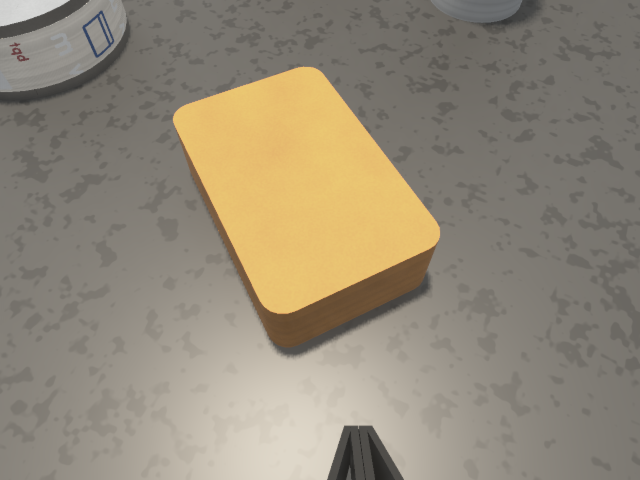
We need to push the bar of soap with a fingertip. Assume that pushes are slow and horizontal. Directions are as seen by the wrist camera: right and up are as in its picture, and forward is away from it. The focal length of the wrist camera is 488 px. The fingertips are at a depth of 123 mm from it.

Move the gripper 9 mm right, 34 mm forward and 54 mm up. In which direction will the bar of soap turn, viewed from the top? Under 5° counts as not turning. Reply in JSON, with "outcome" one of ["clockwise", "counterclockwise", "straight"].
{"outcome": "counterclockwise"}

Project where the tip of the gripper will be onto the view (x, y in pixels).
(376, 230)

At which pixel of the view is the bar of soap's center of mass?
(297, 194)
